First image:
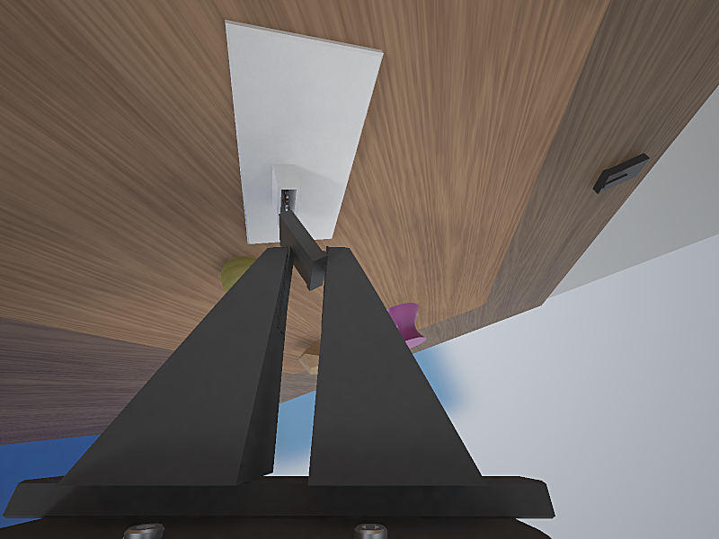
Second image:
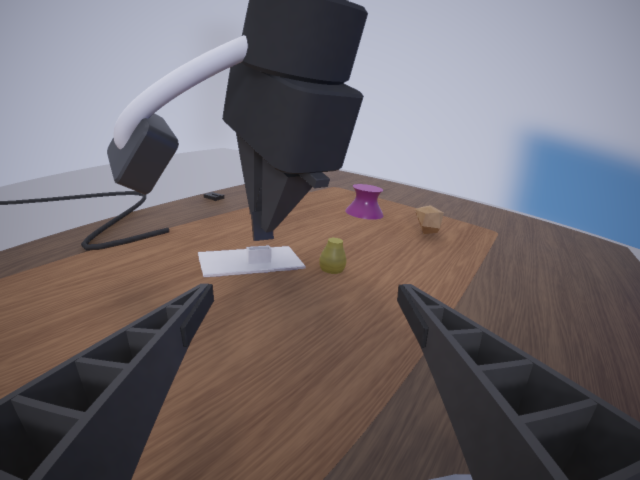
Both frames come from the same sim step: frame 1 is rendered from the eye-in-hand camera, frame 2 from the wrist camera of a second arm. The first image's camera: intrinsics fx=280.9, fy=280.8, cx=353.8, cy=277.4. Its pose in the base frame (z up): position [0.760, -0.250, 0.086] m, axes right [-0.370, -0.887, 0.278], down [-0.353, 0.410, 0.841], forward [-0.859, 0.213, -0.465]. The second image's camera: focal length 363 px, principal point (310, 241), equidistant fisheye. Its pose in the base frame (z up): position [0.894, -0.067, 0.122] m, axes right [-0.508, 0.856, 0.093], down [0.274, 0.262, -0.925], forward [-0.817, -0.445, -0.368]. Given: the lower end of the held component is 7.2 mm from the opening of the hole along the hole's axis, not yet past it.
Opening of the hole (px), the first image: (287, 206)
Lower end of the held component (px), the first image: (285, 227)
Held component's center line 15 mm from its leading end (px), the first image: (307, 259)
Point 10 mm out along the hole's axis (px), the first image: (292, 228)
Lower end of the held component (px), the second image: (263, 240)
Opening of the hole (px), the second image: (259, 248)
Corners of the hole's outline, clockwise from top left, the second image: (248, 247), (268, 246), (269, 248), (249, 250)
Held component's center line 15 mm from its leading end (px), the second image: (261, 219)
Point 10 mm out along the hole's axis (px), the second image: (259, 235)
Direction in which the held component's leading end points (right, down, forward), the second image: [0.07, 0.99, 0.10]
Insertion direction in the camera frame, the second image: [-0.09, 0.93, 0.37]
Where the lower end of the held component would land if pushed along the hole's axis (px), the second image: (263, 248)
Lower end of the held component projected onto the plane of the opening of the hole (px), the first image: (281, 212)
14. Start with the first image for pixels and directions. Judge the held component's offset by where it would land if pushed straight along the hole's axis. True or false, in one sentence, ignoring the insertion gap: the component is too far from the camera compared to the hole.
True, it is too far from the camera.
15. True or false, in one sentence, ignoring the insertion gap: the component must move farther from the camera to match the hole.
False, it must not move farther from the camera.
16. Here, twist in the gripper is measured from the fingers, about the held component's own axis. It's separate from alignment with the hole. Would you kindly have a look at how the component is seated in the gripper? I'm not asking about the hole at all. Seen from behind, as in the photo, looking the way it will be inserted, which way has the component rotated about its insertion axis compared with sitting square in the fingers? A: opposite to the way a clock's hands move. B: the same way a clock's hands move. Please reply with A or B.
B
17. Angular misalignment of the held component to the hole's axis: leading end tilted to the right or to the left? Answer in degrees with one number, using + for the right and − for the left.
-19
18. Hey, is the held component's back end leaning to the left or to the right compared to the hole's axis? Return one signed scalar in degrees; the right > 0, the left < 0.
19
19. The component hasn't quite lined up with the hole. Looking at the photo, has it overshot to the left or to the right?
It has overshot to the left.
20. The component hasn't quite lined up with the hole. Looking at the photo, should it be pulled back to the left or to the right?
It should be pulled back to the right.
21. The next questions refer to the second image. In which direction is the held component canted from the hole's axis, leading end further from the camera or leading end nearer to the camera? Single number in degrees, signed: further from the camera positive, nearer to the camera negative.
-17
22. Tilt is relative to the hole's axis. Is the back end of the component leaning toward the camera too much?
No
